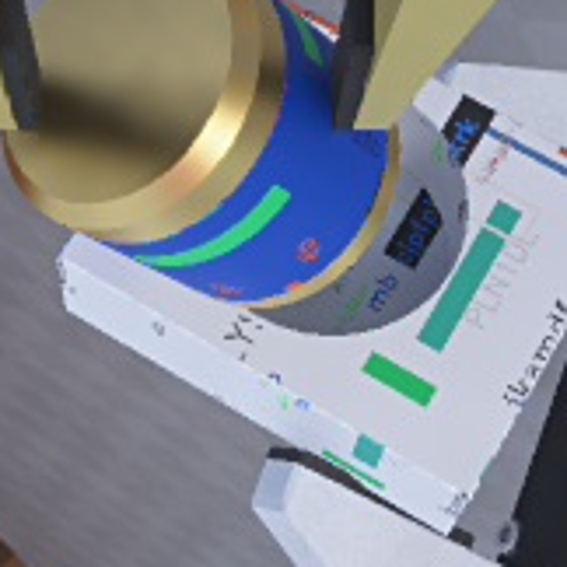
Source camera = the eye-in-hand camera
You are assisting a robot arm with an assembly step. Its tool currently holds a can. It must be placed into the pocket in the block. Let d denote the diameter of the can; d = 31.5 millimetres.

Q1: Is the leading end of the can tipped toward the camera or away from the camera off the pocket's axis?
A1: Away

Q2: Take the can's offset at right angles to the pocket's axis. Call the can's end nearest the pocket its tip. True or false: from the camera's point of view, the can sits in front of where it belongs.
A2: True
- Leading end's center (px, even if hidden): (282, 178)
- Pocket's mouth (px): (327, 201)
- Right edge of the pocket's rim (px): (467, 224)
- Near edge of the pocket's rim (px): (307, 333)
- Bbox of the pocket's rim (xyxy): [188, 76, 468, 335]
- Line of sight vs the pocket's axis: 23°
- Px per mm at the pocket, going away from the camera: 7.8
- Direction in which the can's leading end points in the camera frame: [0.54, 0.31, 0.78]
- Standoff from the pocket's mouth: 8 mm
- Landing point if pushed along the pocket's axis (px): (279, 206)
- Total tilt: 33°
